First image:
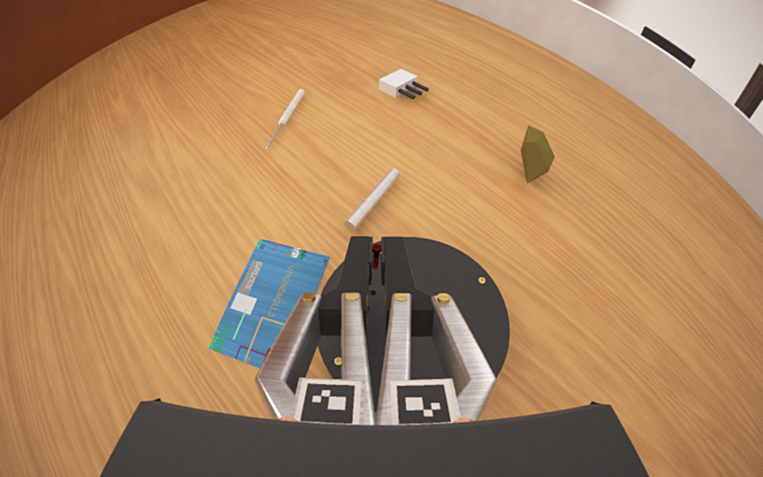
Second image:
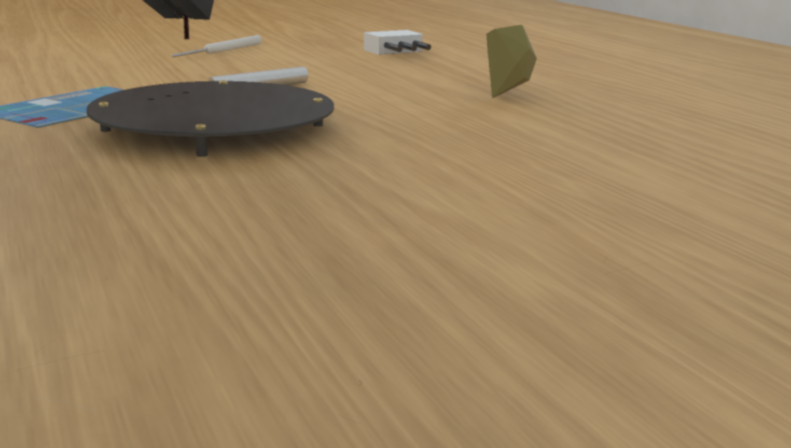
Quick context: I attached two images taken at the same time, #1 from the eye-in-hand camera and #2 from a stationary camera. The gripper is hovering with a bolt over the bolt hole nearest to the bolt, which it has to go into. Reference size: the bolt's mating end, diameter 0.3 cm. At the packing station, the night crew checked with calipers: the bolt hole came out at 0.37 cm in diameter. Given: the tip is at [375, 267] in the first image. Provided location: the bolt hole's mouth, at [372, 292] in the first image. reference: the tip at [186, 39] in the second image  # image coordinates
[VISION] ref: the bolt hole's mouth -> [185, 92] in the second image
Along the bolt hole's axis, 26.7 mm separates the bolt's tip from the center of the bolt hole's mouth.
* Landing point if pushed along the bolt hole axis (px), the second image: [189, 91]
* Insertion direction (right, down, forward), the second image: [-0.02, 0.94, 0.33]
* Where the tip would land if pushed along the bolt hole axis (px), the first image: [373, 288]
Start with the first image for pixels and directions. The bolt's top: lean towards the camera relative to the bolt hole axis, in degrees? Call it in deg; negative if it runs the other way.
0
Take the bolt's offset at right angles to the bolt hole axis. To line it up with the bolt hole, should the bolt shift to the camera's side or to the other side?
the camera's side
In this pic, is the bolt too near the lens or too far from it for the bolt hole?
Too far
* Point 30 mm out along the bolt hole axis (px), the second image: [182, 33]
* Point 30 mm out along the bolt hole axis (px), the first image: [374, 268]
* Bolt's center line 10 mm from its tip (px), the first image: [376, 257]
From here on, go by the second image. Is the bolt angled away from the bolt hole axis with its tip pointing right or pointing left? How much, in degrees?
1 degree left
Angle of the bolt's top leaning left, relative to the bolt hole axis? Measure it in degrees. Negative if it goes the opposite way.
-1
